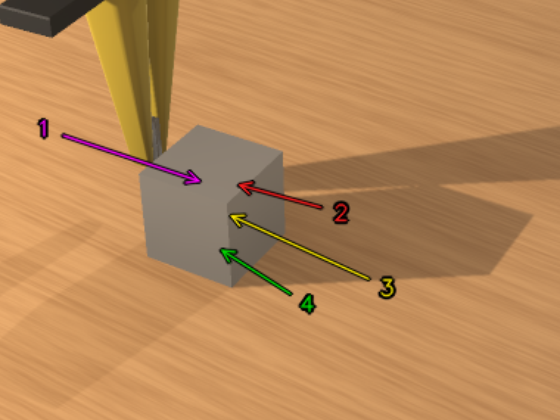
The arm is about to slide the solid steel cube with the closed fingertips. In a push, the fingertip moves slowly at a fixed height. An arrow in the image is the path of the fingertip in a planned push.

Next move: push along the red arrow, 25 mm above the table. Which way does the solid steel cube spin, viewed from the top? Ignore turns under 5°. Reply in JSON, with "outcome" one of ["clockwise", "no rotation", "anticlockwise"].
{"outcome": "no rotation"}

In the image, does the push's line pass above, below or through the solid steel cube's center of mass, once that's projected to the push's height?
Through it

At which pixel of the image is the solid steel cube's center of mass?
[214, 204]

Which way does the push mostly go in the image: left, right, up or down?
left
